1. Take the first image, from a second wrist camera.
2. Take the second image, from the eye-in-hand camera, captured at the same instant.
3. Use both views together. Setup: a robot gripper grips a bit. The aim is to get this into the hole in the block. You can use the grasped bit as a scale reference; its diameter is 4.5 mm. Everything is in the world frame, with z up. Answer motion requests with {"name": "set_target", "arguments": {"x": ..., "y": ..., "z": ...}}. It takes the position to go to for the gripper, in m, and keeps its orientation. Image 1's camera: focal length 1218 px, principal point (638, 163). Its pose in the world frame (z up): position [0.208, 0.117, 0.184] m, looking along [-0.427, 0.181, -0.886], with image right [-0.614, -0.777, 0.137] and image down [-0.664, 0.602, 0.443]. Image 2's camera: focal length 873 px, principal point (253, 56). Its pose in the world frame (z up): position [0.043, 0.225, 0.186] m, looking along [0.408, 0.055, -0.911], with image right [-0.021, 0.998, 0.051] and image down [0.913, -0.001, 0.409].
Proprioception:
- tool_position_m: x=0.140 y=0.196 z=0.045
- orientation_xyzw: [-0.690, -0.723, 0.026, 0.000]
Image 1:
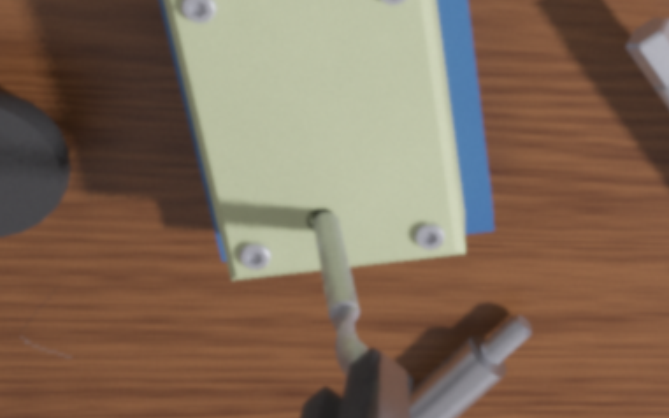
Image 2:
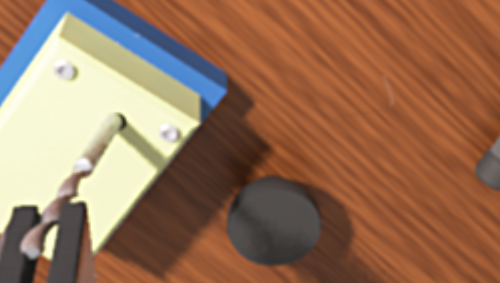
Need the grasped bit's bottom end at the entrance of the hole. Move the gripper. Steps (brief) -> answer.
Now at x=0.140 y=0.196 z=0.045
Move by x=0.001 y=0.001 z=0.000
x: 0.140 + 0.001 = 0.141
y: 0.196 + 0.001 = 0.197
z: 0.045 + 0.000 = 0.045
=> {"name": "set_target", "arguments": {"x": 0.141, "y": 0.197, "z": 0.045}}

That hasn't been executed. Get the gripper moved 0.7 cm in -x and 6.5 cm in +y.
{"name": "set_target", "arguments": {"x": 0.133, "y": 0.261, "z": 0.045}}
